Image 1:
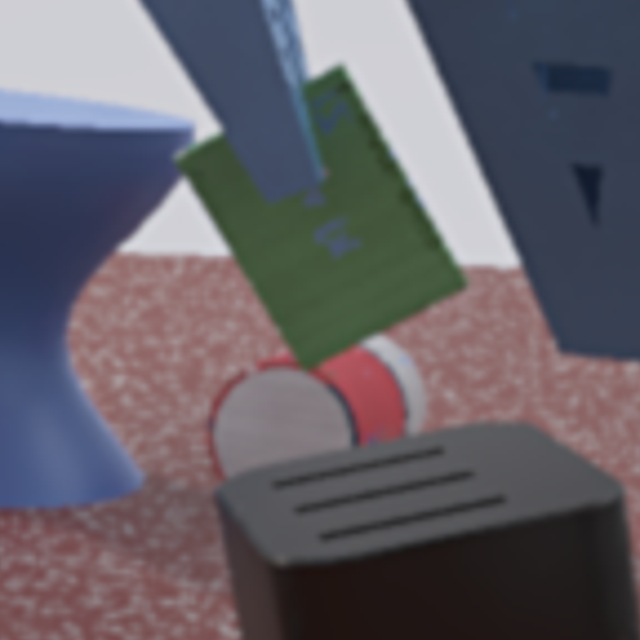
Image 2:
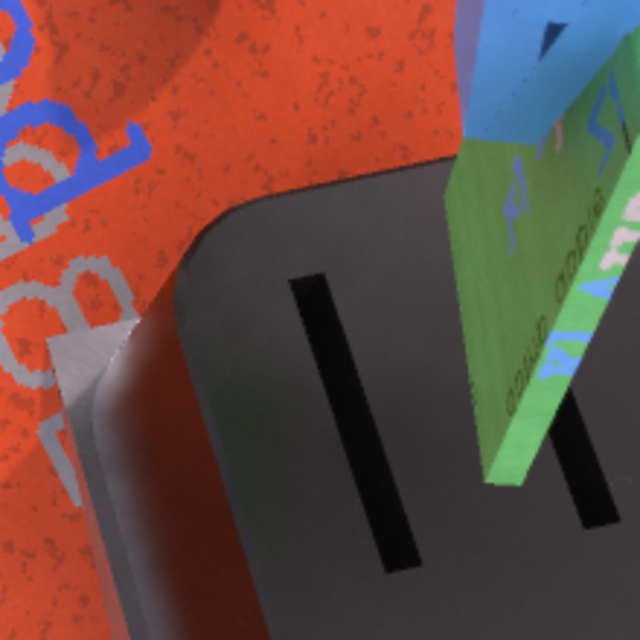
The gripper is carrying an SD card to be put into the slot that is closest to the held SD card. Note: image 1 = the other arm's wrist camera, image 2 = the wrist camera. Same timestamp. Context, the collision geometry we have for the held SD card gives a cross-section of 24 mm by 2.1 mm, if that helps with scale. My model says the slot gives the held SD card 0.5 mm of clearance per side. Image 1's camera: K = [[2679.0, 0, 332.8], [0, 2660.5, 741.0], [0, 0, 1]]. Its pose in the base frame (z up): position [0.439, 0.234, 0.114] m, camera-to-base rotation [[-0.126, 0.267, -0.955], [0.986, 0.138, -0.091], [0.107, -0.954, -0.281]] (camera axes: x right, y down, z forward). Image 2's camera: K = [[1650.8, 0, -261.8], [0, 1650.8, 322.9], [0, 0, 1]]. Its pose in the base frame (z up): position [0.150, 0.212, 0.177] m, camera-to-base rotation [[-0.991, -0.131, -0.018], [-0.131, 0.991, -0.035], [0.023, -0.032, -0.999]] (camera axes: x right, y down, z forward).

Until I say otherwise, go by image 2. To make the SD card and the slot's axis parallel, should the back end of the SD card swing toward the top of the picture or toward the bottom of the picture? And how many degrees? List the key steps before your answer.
Leading end at [479, 332]
20 mm back along its center line: [562, 116]
If it were straight, that would be at [623, 227]
The difference has a component of 121.8 px toward the top of the picture
At about 16.91 px/mm, that's 121.8 / 16.91 = 7.2 mm
Its back end leans asin(7.2 / 20) = 21° that way, so its leading end points toward the bottom of the picture
Answer: 21° down

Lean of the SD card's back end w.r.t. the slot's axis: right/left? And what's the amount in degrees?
5° left

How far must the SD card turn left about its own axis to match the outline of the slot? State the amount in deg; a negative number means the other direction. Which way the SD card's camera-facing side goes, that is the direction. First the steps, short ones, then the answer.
Across its leading end, its midline runs from [462, 331] to [495, 333]
Matched to the slot, that would run from [463, 335] to [494, 329]
So it's rolled about 19° left
Answer: -19
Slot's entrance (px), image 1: [413, 518]
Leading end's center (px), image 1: [386, 328]
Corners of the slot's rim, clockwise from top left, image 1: [317, 535], [502, 496], [508, 501], [322, 540]
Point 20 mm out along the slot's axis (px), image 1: [390, 368]
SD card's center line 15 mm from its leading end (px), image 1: [326, 228]
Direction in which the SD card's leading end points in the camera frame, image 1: [0.50, 0.78, 0.37]
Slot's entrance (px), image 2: [353, 419]
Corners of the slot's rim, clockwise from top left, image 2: [288, 279], [324, 272], [423, 565], [385, 574]
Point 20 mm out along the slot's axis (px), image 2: [447, 350]
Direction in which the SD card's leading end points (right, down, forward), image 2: [0.11, 0.62, 0.78]
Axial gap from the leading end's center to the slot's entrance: 25.2 mm
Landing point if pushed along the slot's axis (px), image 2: [356, 422]
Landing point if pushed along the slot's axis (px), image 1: [415, 517]
